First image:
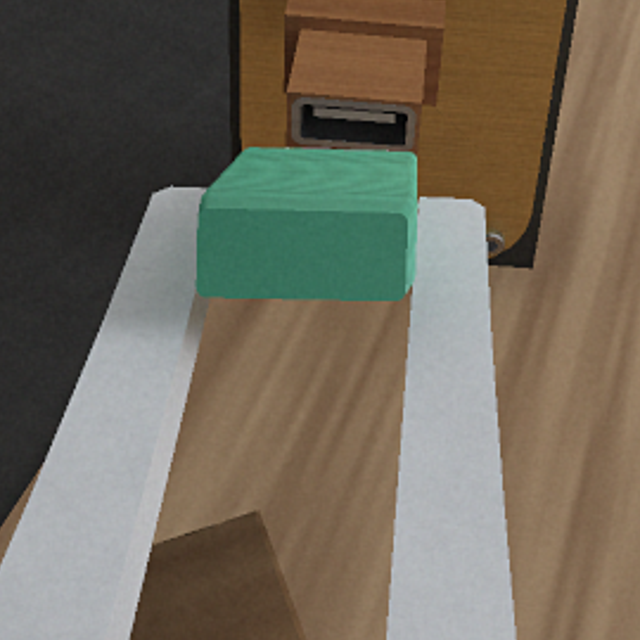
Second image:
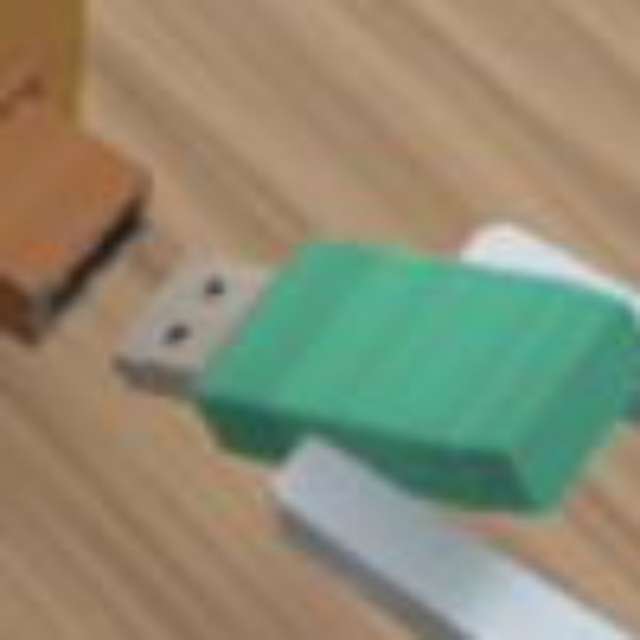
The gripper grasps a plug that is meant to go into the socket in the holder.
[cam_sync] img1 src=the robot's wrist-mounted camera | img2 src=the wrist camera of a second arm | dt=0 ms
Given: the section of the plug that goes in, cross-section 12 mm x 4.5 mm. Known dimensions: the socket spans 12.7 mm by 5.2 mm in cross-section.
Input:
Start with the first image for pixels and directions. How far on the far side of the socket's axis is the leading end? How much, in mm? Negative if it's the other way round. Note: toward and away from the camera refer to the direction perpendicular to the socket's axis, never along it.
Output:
0
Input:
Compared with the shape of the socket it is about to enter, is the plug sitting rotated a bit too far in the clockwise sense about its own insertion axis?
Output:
No
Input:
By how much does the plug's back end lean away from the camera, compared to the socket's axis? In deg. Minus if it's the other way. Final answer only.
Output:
-32
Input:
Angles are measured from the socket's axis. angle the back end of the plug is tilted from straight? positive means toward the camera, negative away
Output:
+32°
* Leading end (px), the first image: [336, 168]
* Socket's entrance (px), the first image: [353, 125]
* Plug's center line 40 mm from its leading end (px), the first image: [306, 243]
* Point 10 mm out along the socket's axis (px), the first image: [345, 180]
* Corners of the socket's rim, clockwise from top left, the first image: [300, 103], [407, 112], [405, 146], [299, 137]
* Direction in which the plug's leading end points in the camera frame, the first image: [-0.06, -0.06, 1.00]
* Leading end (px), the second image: [156, 320]
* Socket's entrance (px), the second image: [92, 261]
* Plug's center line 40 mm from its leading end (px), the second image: [539, 398]
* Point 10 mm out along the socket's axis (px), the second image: [190, 323]
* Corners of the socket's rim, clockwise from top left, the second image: [139, 194], [136, 229], [46, 329], [47, 294]
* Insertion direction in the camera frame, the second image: [-0.77, -0.52, 0.37]
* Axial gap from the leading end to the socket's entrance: 8 mm
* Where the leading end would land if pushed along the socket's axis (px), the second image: [83, 274]
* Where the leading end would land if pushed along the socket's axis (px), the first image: [342, 126]
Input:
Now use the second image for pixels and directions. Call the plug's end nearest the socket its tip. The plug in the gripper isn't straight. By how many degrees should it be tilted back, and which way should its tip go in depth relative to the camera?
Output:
28°, tip toward the camera
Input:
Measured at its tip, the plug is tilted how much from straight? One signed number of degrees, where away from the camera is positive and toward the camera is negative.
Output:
+28°
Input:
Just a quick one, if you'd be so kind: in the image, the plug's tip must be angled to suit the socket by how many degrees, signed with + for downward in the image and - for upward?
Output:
-15°
